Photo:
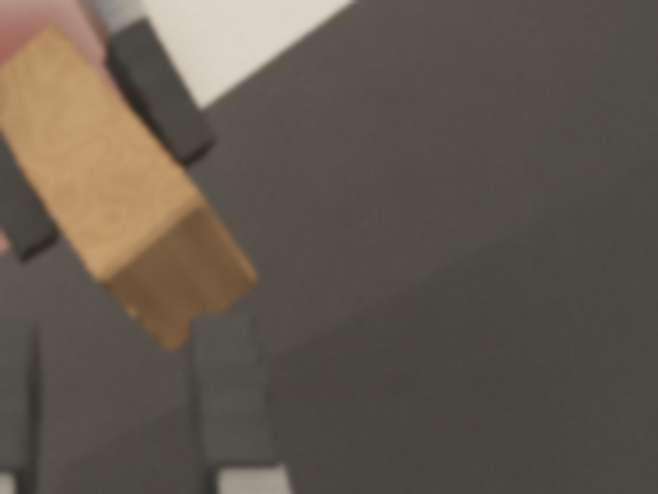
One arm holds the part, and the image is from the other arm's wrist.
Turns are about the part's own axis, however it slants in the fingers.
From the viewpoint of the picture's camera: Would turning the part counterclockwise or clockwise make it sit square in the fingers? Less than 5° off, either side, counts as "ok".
clockwise
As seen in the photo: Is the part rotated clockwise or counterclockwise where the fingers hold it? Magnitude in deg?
counterclockwise, 15°
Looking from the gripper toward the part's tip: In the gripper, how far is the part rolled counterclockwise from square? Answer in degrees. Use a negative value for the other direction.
-15
